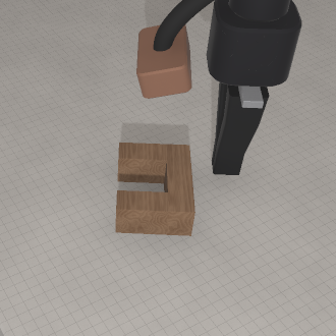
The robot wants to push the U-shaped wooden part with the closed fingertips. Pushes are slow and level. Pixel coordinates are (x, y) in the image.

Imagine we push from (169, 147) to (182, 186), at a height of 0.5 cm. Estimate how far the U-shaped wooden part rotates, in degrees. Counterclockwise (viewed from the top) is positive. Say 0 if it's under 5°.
-15
